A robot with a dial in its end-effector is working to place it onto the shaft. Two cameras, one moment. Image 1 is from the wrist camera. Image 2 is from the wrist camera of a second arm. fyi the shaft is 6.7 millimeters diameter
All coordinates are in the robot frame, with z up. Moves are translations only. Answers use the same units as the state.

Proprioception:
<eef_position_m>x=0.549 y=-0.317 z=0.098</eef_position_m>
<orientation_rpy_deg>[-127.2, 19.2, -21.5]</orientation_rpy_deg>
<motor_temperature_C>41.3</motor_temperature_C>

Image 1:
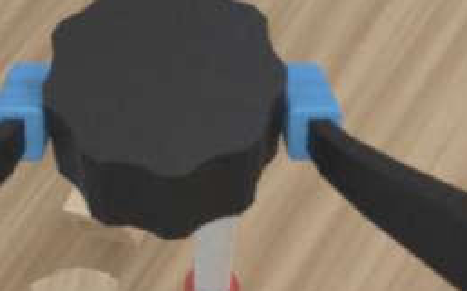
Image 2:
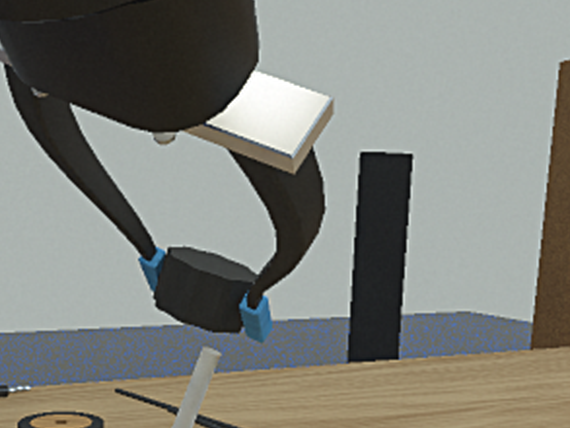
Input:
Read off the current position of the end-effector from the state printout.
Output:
x=0.549 y=-0.317 z=0.098
